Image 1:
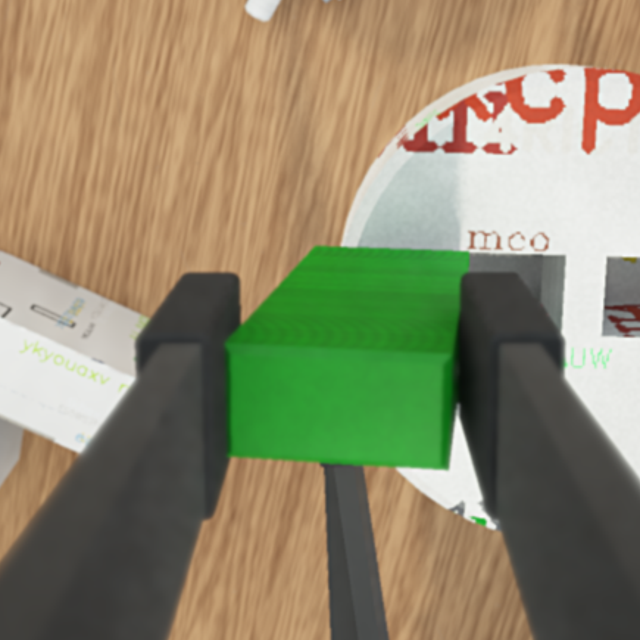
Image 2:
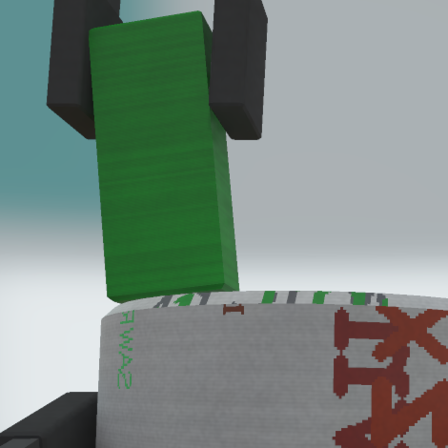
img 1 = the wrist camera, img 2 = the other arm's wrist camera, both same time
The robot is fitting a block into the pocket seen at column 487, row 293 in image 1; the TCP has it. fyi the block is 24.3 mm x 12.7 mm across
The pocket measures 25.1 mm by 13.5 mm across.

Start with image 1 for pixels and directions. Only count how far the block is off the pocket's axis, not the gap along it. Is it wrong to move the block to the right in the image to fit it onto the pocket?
No

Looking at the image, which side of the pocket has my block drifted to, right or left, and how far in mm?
Left, 15.7 mm

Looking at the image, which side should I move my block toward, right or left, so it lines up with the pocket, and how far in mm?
Right, 15.7 mm

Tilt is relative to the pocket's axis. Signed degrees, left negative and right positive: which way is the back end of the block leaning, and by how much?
-7°

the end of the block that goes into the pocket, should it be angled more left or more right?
left

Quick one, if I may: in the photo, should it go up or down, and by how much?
Down, 2.1 mm

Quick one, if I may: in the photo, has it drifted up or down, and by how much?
Up, 2.1 mm
